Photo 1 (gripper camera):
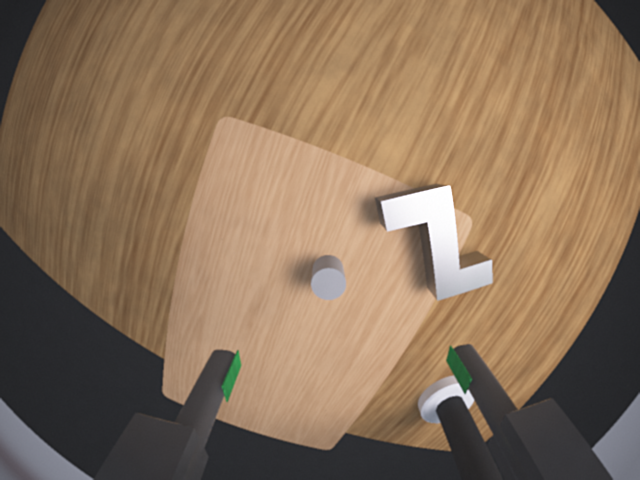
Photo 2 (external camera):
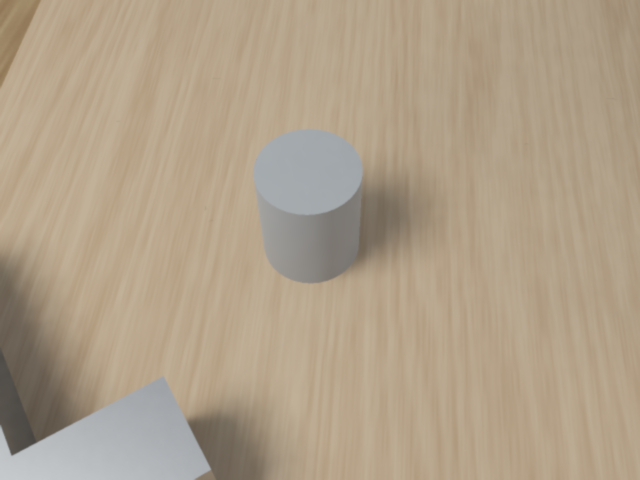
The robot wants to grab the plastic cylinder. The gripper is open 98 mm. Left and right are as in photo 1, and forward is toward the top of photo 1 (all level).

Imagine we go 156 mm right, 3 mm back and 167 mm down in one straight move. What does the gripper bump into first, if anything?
The Z-shaped steel part
